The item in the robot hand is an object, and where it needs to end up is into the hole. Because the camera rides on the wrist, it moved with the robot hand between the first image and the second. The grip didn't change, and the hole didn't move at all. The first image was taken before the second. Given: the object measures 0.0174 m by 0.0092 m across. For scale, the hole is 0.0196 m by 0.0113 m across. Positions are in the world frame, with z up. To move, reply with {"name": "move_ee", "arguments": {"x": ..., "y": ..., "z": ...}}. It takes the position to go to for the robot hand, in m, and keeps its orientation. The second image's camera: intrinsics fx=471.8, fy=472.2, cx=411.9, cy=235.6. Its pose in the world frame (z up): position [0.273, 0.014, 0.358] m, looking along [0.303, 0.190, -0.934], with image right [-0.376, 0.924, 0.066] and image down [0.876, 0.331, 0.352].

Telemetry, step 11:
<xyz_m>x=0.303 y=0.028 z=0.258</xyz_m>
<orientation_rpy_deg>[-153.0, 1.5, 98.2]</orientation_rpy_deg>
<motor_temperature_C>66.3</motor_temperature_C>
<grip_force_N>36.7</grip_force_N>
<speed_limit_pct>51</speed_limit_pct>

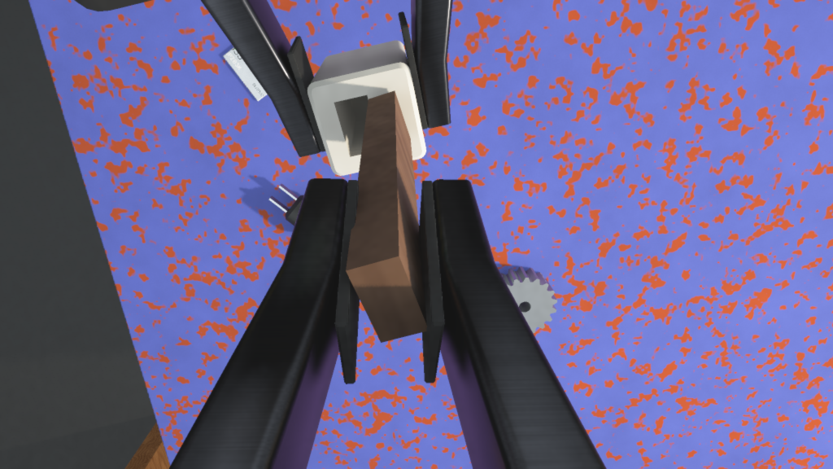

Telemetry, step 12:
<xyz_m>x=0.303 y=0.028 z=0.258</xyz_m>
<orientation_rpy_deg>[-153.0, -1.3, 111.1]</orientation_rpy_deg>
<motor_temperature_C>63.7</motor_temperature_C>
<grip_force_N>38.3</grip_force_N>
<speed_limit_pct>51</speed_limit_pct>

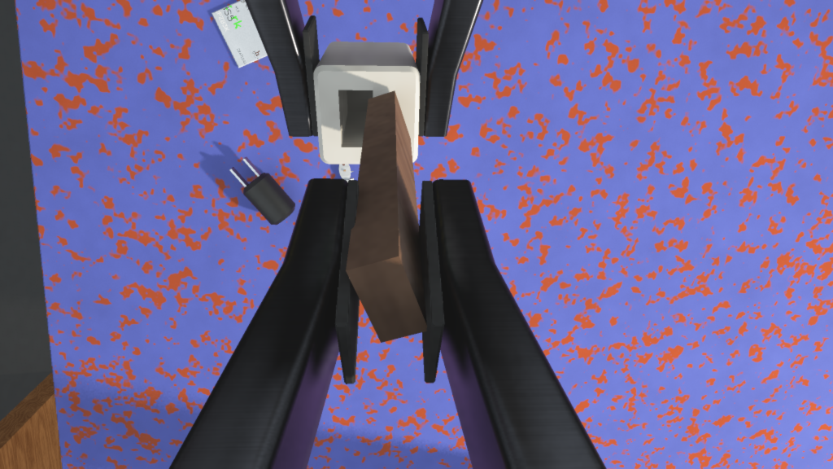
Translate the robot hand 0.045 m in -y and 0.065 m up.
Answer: {"name": "move_ee", "arguments": {"x": 0.303, "y": -0.017, "z": 0.323}}

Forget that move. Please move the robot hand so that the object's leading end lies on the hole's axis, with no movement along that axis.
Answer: {"name": "move_ee", "arguments": {"x": 0.308, "y": 0.018, "z": 0.258}}
